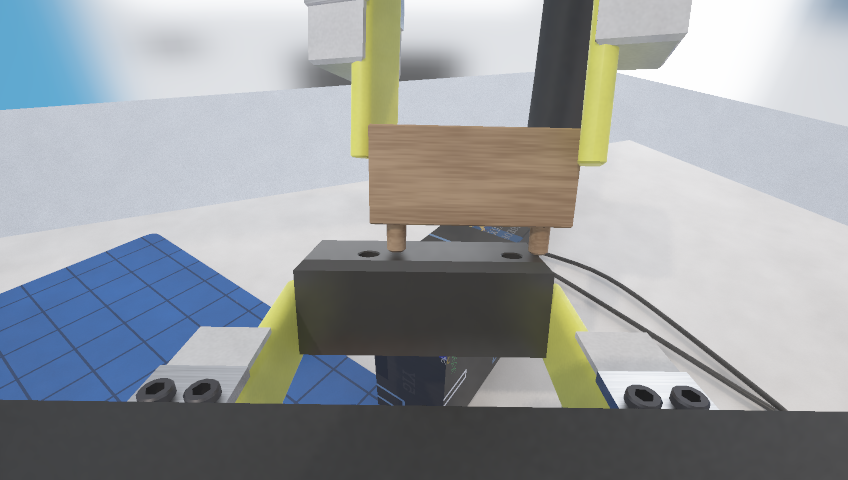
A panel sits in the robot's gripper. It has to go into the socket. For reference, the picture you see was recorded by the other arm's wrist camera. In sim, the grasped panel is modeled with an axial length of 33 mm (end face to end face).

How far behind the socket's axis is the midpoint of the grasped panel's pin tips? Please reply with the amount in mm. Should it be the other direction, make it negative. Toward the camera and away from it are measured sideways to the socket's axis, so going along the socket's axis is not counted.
2
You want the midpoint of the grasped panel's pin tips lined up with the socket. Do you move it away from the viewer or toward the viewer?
toward
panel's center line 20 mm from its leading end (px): [471, 177]
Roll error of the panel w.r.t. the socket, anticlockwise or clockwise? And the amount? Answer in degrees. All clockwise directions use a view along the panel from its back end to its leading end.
1° anticlockwise
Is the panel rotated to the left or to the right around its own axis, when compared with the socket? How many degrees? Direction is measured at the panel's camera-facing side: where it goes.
1° right
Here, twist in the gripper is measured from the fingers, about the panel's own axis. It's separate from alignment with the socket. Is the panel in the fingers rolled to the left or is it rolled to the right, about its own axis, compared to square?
right
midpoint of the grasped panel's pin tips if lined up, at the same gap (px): [440, 252]
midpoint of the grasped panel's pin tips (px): [467, 251]
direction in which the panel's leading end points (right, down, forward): [-0.02, 0.96, 0.27]
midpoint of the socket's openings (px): [440, 254]
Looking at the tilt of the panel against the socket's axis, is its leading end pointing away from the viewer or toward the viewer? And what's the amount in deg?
1° away
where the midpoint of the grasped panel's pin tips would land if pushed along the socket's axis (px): [467, 253]
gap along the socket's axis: 1 mm
